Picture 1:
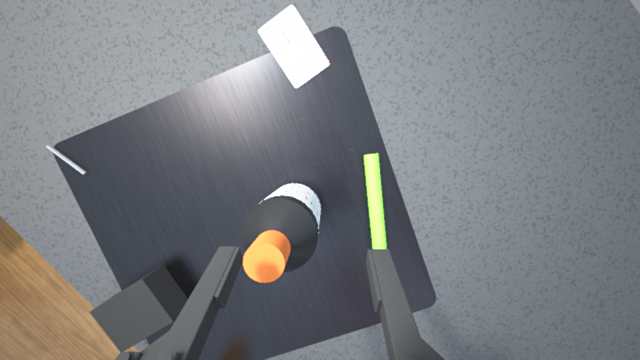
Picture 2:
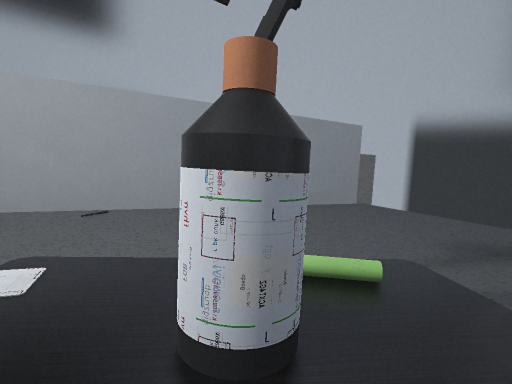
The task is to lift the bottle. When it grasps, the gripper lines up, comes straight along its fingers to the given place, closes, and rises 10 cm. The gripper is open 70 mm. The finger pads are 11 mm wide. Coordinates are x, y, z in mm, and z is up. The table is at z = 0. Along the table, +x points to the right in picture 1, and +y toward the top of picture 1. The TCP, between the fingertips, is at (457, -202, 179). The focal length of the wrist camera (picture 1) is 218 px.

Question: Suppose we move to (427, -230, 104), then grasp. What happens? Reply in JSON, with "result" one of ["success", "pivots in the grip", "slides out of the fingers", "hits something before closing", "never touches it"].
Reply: {"result": "success"}
